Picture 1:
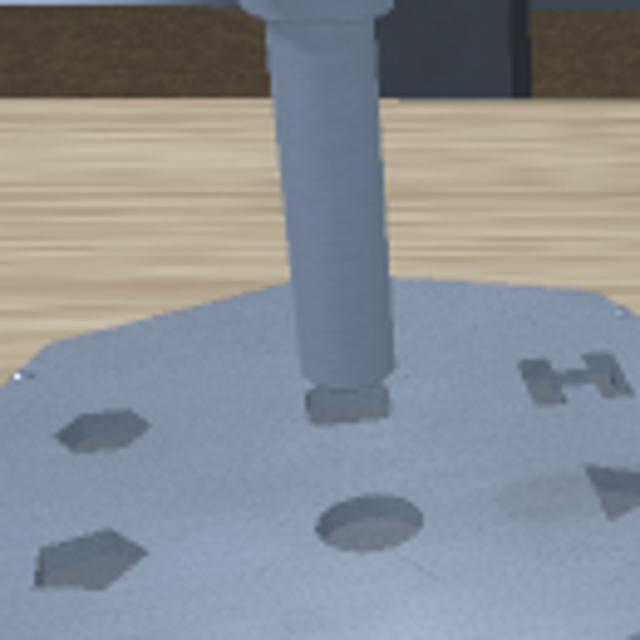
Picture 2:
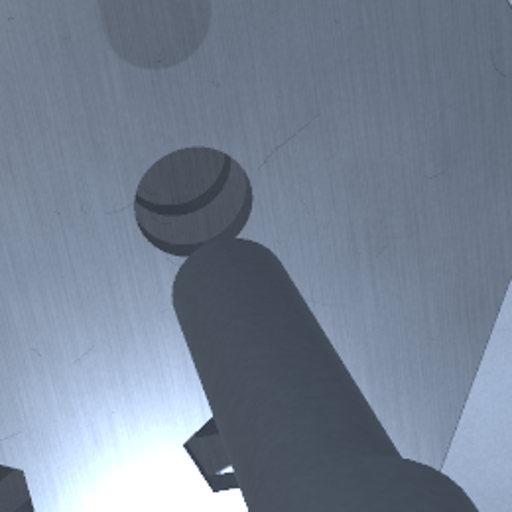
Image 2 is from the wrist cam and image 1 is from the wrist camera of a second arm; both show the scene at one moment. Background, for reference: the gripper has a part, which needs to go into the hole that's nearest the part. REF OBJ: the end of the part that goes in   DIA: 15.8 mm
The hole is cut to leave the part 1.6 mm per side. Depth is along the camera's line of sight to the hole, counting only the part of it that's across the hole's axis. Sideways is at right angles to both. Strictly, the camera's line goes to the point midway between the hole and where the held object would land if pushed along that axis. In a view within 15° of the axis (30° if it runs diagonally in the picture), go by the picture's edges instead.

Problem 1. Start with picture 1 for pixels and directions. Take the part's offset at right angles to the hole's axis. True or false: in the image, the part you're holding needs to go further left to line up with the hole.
False
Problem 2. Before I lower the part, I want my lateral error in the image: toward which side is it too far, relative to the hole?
The left.
